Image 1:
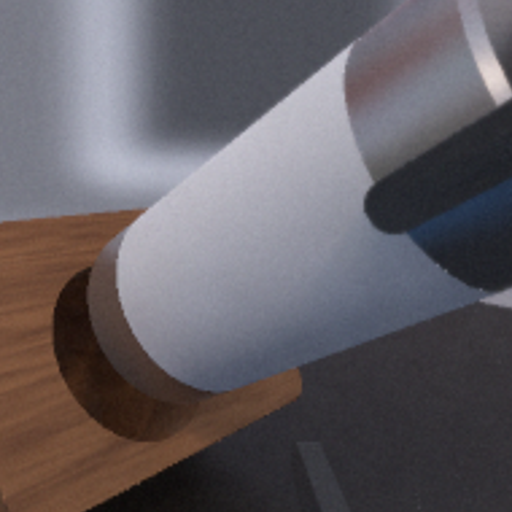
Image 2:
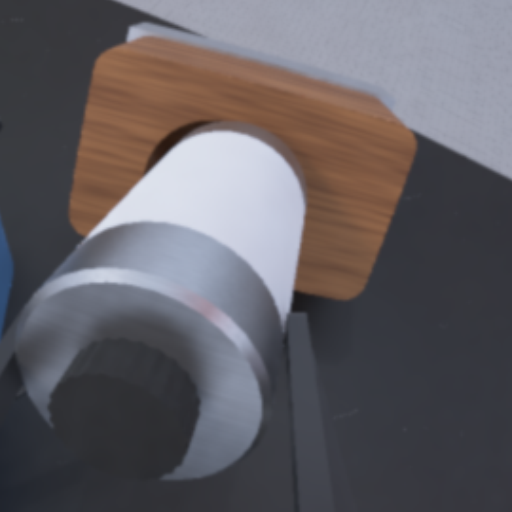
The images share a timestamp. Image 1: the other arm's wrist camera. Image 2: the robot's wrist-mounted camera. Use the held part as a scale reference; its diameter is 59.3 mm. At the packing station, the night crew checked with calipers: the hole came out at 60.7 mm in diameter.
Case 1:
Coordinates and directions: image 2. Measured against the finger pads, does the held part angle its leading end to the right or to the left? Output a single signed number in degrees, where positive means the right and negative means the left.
7
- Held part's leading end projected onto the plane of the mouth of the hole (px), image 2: [235, 181]

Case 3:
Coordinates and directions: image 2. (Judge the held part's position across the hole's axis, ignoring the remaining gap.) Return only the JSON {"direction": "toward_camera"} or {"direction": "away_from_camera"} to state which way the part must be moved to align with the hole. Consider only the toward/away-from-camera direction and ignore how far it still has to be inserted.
{"direction": "away_from_camera"}
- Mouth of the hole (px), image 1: [133, 348]
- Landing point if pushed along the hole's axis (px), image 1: [145, 327]
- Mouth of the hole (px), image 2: [212, 189]
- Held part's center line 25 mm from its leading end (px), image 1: [214, 287]
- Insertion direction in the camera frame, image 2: [0.00, -0.34, 0.94]
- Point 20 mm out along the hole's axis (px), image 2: [208, 206]
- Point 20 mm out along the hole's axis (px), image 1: [173, 326]

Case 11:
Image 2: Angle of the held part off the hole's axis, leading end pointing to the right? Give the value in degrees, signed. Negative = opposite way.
7

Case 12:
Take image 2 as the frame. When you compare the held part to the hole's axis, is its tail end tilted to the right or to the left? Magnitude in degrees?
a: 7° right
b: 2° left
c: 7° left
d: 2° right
c
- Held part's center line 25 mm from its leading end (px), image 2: [222, 214]
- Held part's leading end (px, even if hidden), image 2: [233, 191]
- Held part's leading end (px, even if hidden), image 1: [166, 314]

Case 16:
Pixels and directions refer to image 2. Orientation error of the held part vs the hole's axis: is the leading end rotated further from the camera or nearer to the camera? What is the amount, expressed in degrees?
Nearer, 2°

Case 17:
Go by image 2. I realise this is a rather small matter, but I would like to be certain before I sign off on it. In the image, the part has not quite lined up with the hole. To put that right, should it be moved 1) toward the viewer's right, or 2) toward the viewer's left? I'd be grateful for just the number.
2

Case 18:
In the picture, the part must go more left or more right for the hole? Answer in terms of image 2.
More left

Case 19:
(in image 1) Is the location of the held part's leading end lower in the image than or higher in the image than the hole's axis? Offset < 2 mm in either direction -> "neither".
Higher

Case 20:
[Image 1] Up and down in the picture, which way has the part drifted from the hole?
Up
